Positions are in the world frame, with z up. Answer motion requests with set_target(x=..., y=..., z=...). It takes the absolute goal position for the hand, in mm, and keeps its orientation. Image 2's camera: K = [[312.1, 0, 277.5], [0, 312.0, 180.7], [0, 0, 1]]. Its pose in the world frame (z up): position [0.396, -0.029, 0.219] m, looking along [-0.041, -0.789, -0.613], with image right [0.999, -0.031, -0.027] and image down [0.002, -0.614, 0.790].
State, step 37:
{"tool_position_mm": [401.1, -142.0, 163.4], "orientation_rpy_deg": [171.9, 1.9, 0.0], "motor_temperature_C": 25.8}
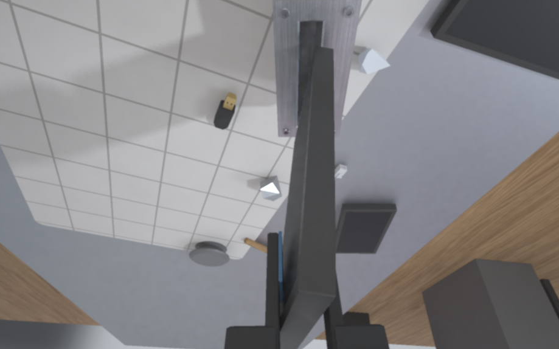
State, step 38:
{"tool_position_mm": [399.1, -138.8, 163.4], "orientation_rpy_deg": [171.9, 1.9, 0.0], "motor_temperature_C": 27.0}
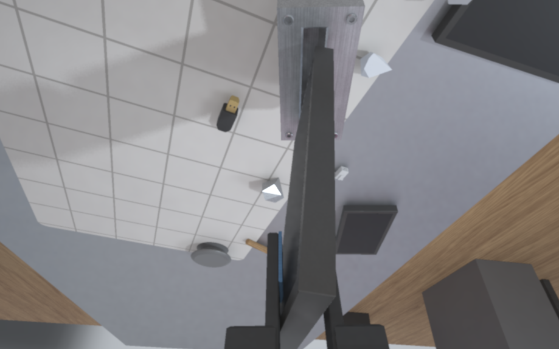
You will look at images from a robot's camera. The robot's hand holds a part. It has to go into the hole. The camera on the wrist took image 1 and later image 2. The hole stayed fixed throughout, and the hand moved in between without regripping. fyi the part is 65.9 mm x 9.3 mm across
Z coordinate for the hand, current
163.4
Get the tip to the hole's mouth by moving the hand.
set_target(x=399.3, y=-134.7, z=154.9)
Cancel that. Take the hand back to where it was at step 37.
set_target(x=401.1, y=-142.0, z=163.4)
